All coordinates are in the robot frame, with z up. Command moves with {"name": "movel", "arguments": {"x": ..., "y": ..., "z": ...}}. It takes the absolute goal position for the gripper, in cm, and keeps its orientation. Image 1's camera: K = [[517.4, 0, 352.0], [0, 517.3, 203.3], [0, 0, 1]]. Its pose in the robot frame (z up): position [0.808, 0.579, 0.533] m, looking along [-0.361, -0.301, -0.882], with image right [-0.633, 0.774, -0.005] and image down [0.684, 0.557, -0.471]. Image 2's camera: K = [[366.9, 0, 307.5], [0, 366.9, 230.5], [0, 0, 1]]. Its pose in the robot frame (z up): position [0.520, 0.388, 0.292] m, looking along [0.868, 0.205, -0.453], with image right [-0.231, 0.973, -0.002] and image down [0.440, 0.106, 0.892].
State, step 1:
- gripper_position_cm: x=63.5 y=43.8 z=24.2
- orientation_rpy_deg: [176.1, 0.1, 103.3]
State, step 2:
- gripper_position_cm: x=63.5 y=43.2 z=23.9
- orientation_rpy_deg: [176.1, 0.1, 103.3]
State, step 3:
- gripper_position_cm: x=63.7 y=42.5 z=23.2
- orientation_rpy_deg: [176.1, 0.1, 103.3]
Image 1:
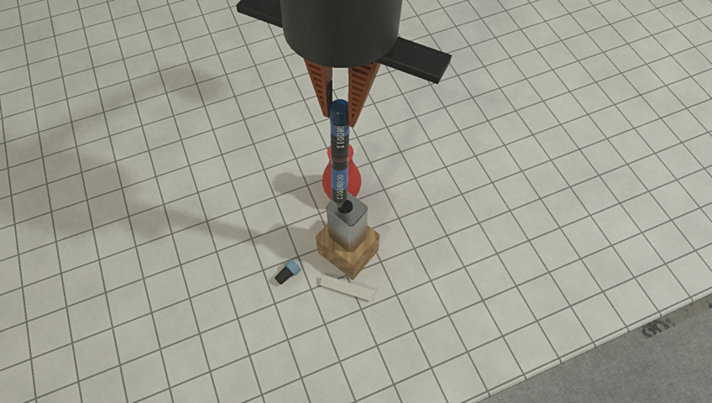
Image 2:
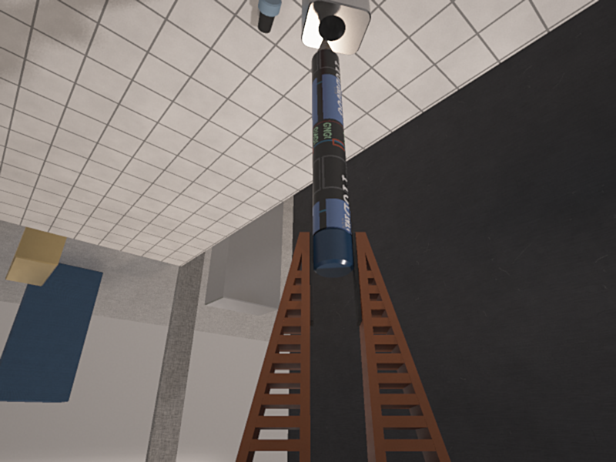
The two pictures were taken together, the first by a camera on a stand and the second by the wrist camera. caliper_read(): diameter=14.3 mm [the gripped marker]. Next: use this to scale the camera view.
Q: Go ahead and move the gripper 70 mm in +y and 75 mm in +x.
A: {"name": "movel", "arguments": {"x": 71.2, "y": 49.5, "z": 23.2}}
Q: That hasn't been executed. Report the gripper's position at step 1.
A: x=63.5 y=43.8 z=24.2
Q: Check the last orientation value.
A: [176.1, 0.1, 103.3]
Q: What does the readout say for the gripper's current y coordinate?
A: 42.5 cm
